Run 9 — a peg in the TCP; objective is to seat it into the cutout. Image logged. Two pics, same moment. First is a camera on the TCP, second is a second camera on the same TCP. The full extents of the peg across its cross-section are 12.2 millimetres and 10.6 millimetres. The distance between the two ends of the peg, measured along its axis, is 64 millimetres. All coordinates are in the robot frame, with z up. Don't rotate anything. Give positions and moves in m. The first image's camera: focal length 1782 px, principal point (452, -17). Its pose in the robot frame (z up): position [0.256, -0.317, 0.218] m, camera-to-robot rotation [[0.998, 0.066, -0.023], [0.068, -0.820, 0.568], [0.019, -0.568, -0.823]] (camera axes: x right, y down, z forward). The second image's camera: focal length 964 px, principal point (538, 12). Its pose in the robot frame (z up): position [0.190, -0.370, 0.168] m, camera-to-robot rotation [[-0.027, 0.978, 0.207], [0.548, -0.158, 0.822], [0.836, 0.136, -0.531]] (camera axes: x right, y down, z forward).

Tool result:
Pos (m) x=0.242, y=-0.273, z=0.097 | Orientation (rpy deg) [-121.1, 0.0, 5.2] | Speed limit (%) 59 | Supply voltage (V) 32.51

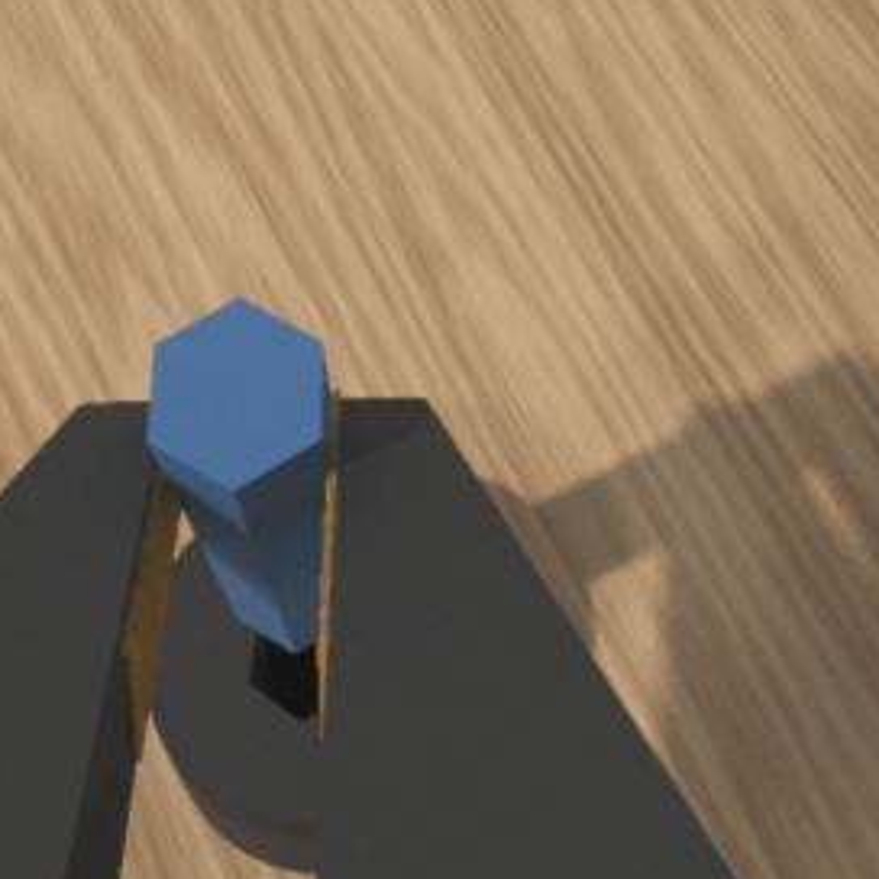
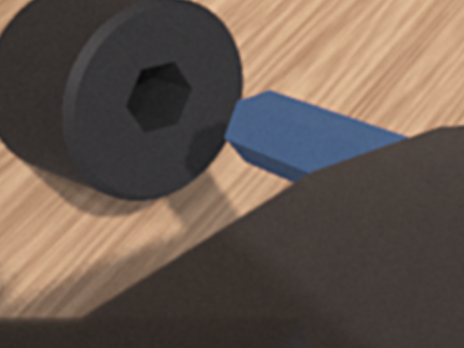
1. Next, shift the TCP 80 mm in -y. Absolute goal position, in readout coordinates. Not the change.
x=0.242, y=-0.353, z=0.097

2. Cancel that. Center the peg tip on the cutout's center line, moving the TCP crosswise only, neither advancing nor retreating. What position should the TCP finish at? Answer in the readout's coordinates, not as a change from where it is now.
x=0.242, y=-0.273, z=0.097
